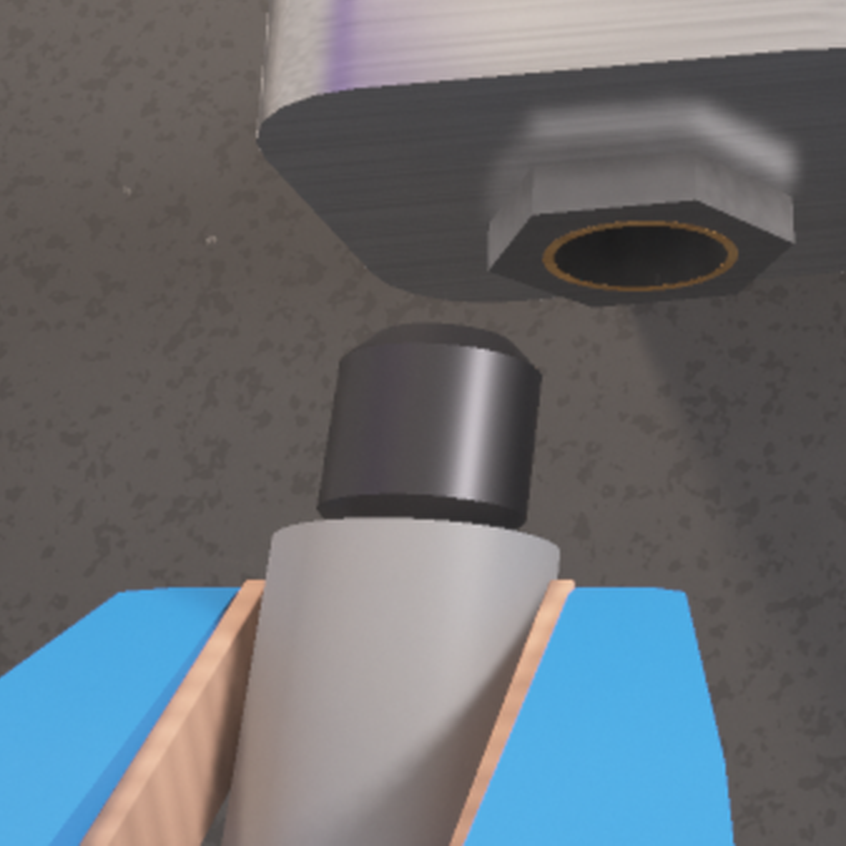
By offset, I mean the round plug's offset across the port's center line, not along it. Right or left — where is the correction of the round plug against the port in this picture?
Right

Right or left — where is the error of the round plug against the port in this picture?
Left

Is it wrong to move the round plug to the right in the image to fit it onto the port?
No

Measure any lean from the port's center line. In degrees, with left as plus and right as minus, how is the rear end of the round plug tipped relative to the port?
+5°

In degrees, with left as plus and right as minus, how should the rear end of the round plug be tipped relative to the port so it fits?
-5°

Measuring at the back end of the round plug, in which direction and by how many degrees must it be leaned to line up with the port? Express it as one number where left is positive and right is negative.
-5°

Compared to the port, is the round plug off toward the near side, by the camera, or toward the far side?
Toward the near side, 14.6 mm.

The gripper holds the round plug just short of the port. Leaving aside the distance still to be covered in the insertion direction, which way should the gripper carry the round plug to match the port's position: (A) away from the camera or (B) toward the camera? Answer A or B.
A

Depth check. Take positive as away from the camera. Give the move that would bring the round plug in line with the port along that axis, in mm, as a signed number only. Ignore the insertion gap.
+14.6

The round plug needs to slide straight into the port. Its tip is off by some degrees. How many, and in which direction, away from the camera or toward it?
2 degrees, toward the camera.

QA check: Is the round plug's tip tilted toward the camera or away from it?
The tip is tilted 2° toward the camera.

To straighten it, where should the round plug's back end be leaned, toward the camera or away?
It should be leaned toward the camera.
